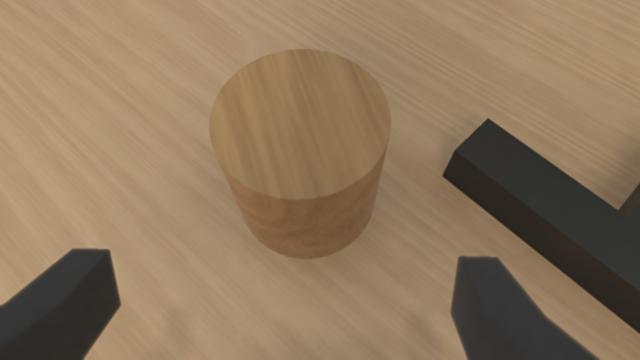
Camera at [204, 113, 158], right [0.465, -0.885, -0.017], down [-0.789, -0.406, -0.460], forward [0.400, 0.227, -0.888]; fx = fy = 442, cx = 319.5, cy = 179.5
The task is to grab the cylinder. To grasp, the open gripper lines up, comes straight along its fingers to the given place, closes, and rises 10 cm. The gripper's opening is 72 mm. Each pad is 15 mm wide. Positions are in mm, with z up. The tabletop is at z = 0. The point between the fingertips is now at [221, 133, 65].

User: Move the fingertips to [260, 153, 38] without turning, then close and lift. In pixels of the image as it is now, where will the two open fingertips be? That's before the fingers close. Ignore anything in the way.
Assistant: [183, 163] and [414, 167]

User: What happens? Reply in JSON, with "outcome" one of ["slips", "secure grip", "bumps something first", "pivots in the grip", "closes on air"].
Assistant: {"outcome": "secure grip"}

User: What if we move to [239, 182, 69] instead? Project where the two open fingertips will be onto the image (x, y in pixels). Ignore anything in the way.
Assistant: [1, 120] and [291, 124]

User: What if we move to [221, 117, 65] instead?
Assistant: [173, 312] and [526, 320]
